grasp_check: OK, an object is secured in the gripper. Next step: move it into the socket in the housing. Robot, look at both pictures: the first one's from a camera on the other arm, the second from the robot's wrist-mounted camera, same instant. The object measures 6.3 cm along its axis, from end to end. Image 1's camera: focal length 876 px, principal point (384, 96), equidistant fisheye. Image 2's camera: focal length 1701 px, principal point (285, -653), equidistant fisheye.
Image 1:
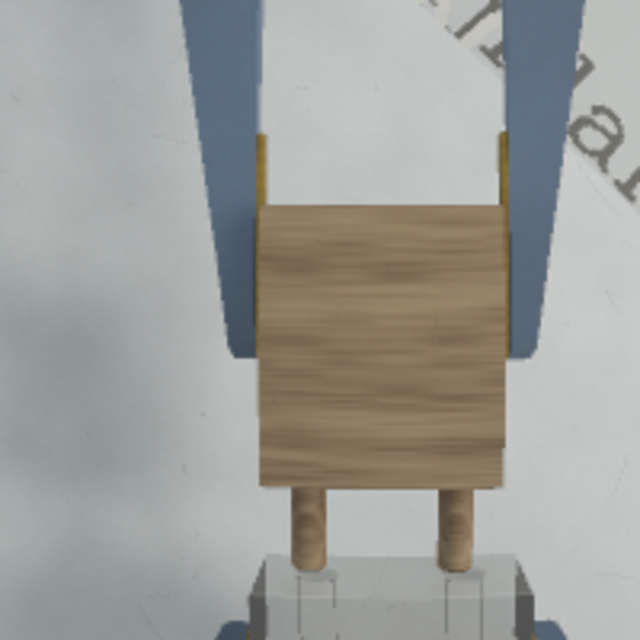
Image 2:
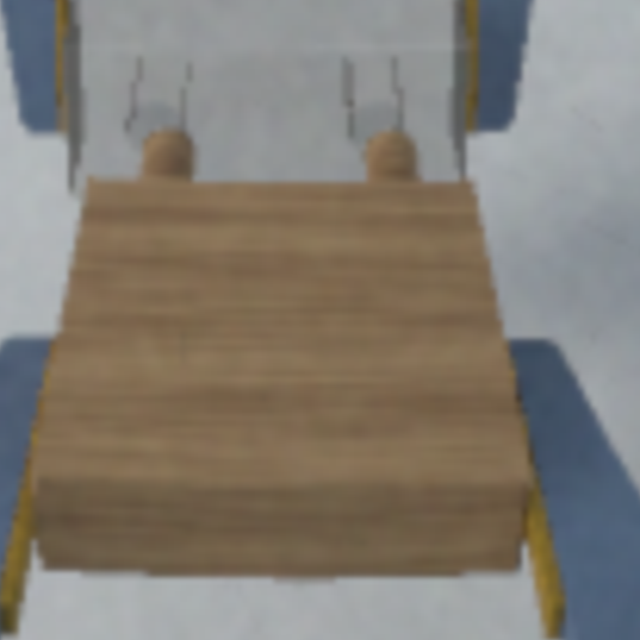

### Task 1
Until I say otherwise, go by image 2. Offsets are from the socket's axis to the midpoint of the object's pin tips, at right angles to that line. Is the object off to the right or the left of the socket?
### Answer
It's off to the right.
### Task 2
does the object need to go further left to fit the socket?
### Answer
yes
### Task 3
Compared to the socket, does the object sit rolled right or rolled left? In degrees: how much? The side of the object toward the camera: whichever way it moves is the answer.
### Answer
Right, 1°
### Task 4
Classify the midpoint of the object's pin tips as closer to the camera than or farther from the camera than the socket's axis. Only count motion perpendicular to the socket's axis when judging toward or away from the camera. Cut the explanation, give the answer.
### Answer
Farther
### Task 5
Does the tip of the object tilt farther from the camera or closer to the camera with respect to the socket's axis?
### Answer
Closer
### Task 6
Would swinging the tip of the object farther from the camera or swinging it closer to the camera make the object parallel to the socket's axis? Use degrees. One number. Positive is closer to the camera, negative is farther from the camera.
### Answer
-2
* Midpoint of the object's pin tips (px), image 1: (381, 569)
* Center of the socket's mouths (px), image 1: (391, 575)
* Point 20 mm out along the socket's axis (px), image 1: (391, 465)
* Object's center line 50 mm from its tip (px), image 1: (382, 285)
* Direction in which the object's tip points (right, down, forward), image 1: [0.00, 0.98, -0.21]
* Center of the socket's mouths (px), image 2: (265, 130)
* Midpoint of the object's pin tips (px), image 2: (280, 149)
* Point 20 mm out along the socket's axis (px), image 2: (264, 222)
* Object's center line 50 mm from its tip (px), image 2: (280, 434)
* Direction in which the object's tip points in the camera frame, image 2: [0.00, -0.08, 1.00]
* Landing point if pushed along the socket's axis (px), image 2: (280, 148)
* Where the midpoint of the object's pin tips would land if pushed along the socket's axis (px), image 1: (381, 570)
